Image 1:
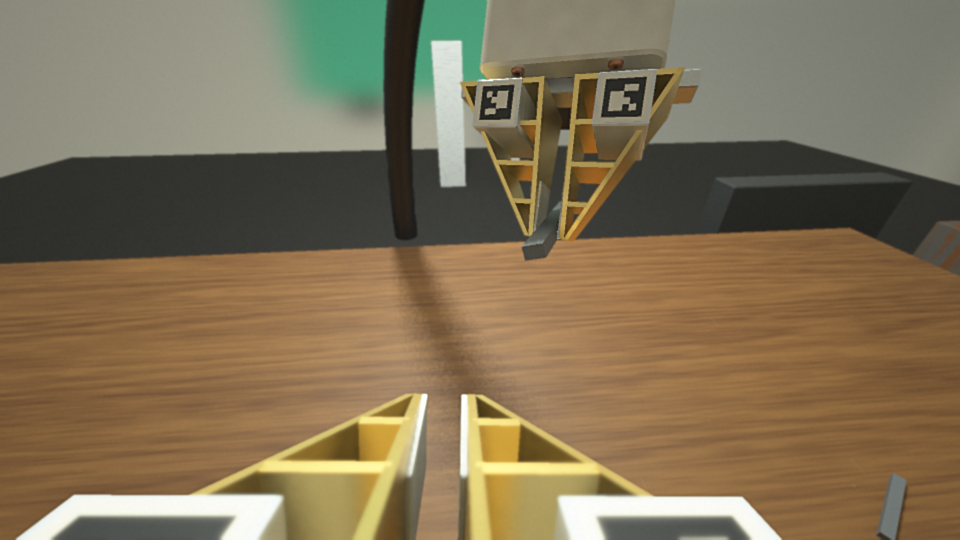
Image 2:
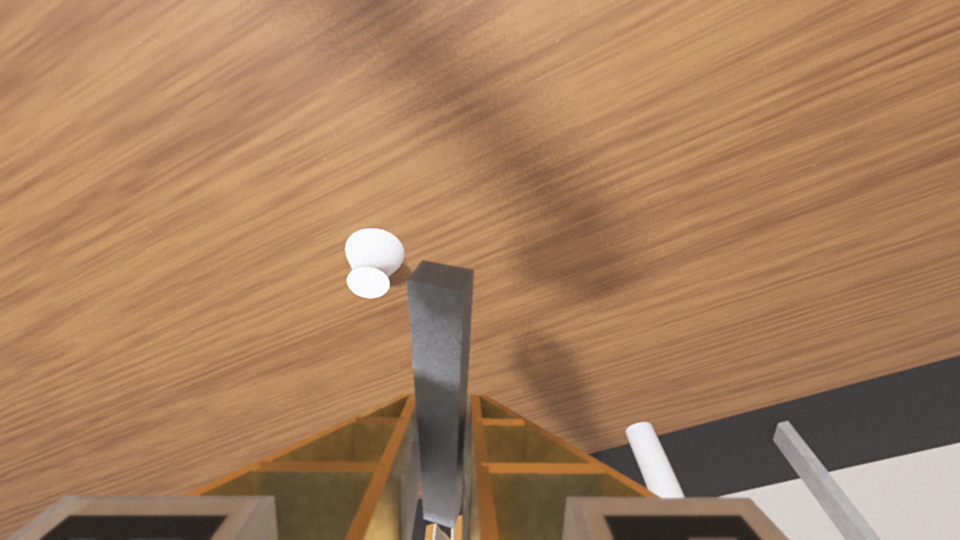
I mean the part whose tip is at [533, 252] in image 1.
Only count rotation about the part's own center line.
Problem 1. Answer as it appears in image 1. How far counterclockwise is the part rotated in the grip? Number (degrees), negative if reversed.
16
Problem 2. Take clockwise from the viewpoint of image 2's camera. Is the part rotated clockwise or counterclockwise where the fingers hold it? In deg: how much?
16° clockwise
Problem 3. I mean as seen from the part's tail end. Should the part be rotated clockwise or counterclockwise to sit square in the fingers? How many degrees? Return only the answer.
16° counterclockwise
